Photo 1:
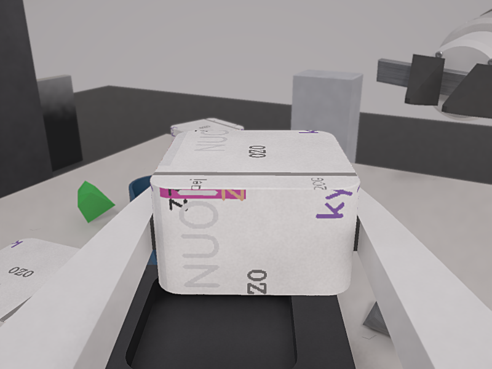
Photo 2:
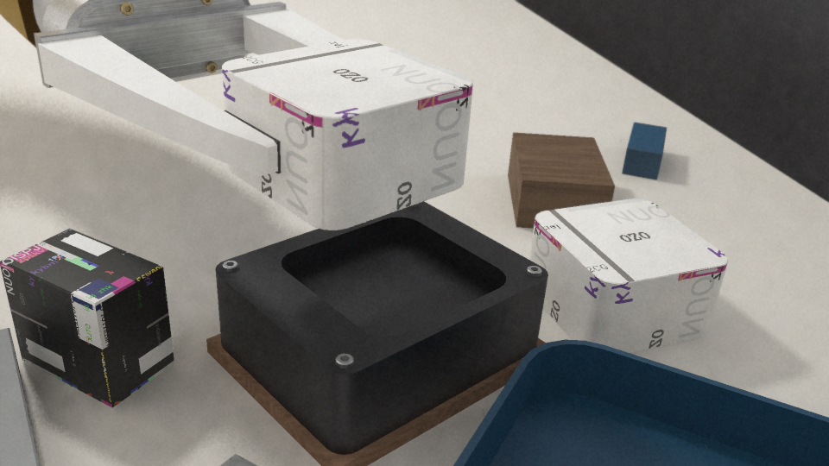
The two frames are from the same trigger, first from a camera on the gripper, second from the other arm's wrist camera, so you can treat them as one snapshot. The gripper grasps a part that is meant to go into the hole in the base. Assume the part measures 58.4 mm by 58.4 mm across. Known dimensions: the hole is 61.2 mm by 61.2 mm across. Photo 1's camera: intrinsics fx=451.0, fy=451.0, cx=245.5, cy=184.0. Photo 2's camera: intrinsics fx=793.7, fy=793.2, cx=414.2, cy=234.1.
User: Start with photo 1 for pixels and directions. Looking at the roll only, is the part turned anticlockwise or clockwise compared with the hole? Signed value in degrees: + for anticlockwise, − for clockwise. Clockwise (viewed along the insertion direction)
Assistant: 1
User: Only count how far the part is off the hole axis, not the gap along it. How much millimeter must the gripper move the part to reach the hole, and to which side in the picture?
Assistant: 14.3 mm to the left
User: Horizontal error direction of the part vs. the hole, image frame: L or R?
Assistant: R
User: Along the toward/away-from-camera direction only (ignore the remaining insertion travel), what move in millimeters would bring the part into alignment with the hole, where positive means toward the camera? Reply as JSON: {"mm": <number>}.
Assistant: {"mm": -9.5}
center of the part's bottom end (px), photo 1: (254, 245)
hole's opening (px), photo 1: (216, 315)
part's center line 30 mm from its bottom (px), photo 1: (254, 164)
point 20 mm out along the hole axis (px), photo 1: (215, 272)
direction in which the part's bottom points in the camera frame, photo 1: [0.00, 0.93, 0.37]
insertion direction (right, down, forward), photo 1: [0.00, 0.93, 0.37]
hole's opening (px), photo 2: (393, 269)
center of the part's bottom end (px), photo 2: (345, 174)
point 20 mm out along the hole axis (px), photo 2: (396, 218)
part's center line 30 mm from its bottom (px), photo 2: (347, 84)
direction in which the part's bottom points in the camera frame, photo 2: [-0.06, 0.87, 0.48]
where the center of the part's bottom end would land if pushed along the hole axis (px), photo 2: (344, 272)
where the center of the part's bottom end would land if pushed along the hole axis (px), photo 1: (253, 330)
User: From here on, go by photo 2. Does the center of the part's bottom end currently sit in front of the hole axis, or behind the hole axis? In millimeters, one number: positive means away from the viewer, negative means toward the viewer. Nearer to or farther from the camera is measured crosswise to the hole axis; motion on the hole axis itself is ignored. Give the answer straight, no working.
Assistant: -2.8
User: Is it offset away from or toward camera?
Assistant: Toward
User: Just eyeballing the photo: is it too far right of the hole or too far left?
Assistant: It's too far left.
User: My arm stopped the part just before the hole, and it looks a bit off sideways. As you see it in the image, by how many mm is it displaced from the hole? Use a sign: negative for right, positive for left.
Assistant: +16.9 mm
